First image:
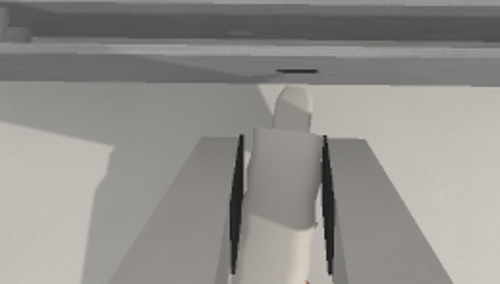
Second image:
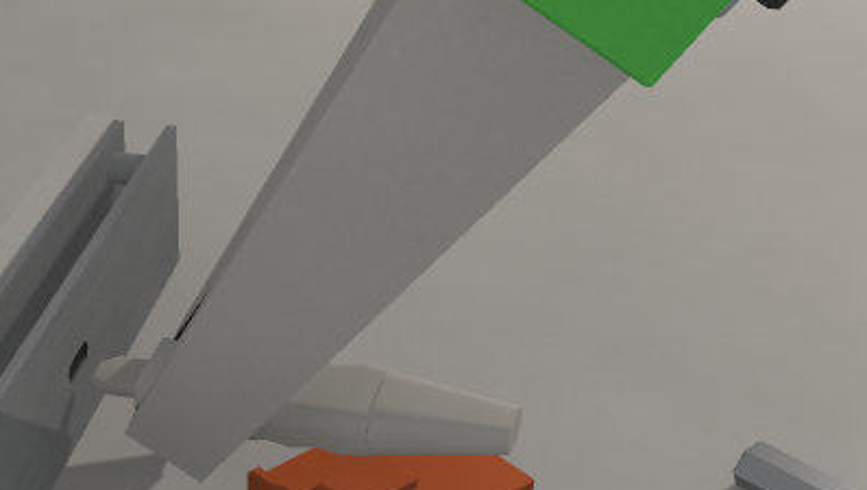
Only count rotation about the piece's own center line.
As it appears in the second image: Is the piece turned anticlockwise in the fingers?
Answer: Yes
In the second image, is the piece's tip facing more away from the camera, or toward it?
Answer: Away
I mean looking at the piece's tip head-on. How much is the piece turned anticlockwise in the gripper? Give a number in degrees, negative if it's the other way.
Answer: -9
